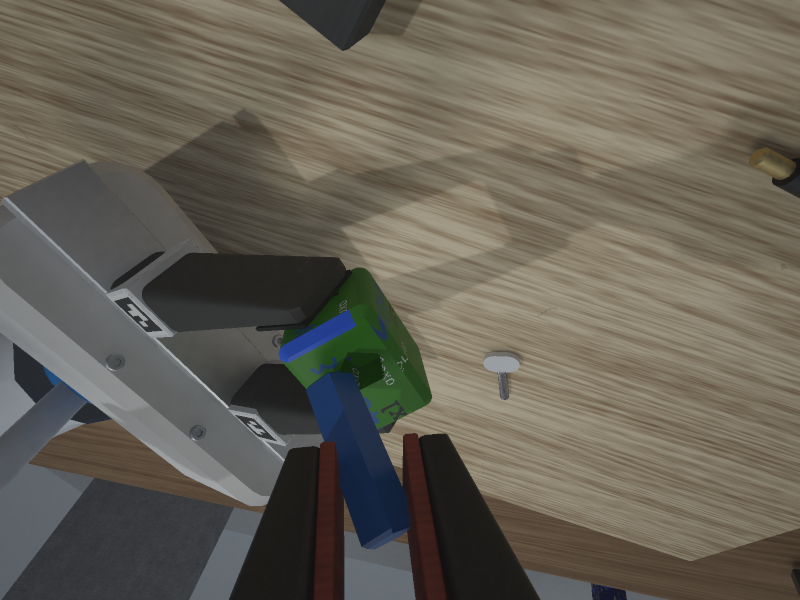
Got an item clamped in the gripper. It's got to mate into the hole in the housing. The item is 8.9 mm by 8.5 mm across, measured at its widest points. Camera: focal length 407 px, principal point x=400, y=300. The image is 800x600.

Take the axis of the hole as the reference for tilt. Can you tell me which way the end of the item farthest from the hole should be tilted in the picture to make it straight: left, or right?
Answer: Left

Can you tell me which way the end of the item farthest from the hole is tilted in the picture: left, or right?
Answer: Right

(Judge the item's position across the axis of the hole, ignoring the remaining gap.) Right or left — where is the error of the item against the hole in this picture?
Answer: Left

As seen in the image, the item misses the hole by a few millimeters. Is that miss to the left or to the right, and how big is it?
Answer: To the left, 6 mm

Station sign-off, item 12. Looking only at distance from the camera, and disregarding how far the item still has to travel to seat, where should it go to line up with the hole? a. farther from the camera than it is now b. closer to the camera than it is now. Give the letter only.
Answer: b

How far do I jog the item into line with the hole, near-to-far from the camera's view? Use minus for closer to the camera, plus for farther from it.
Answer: -1 mm

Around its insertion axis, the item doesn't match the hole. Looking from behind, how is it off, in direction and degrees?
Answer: Clockwise by 28°

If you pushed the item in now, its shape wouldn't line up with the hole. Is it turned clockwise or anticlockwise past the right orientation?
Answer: It's turned clockwise past it.

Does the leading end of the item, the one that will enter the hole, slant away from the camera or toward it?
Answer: toward

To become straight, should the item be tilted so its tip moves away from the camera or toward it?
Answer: It should be tilted so its tip moves away from the camera.

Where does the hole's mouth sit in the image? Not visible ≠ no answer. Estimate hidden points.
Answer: x=361, y=370

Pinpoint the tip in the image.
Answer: x=328, y=382

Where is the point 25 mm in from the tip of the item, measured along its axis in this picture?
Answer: x=382, y=518

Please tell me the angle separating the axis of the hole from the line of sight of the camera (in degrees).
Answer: 37°

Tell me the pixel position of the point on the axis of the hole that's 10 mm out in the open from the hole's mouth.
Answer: x=363, y=405

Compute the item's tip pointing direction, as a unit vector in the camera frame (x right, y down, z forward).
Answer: [-0.42, -0.73, 0.54]

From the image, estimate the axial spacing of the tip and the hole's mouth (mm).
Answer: 3 mm

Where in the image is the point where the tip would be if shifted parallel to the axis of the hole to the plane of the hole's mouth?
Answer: x=329, y=373

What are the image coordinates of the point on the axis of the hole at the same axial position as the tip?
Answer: x=362, y=378
